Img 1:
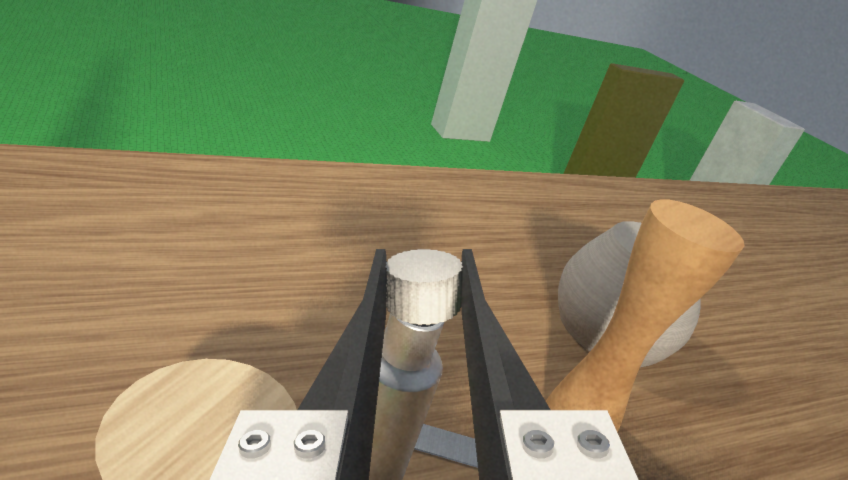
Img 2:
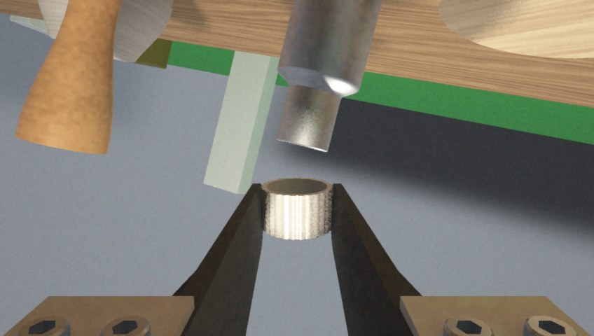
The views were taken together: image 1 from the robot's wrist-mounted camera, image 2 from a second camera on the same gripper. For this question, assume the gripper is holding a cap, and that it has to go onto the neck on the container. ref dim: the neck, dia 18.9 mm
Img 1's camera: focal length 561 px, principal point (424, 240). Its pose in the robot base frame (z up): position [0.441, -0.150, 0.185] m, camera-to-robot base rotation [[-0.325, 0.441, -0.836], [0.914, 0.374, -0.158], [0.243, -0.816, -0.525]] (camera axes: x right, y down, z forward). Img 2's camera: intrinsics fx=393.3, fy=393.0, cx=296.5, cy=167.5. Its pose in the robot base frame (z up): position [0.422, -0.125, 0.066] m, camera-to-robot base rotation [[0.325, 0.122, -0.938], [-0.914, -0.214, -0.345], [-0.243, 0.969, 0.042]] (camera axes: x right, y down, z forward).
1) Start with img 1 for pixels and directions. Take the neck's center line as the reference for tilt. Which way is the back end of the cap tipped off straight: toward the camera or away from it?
The back end is tipped away from the camera.

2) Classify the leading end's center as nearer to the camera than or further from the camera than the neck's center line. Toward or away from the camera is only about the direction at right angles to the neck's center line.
Nearer

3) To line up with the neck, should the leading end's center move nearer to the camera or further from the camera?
Further

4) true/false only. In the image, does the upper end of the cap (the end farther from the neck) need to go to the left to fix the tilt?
false

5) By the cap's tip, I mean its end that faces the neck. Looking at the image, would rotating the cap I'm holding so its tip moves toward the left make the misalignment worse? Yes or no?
No

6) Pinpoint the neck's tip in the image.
(419, 311)

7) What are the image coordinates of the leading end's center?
(424, 304)

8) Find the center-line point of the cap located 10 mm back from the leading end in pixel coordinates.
(424, 276)

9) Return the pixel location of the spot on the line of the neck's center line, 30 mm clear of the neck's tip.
(441, 240)

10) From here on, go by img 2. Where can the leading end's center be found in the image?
(296, 185)

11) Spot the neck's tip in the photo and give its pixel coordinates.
(301, 145)

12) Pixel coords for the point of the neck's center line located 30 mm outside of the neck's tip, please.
(281, 226)

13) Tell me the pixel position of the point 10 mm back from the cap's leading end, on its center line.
(296, 215)

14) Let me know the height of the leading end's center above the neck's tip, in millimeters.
13.2

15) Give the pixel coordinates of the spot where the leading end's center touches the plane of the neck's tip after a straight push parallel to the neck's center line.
(306, 146)

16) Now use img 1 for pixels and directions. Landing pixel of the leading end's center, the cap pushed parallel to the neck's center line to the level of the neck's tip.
(414, 335)

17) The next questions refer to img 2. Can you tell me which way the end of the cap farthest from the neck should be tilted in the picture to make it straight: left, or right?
Left

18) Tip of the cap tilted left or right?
Left
